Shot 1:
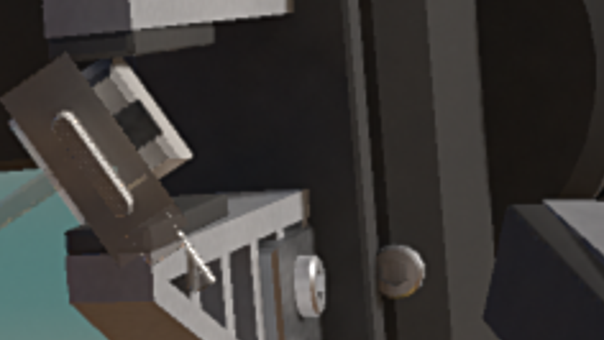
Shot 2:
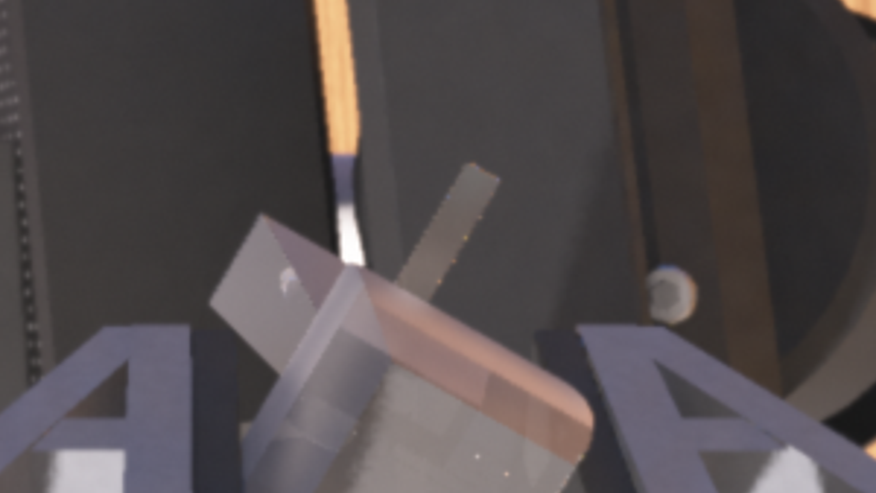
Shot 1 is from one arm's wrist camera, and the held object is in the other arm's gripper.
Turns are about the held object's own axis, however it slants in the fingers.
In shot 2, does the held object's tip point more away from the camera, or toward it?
away
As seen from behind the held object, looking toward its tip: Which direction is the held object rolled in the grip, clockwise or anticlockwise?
clockwise
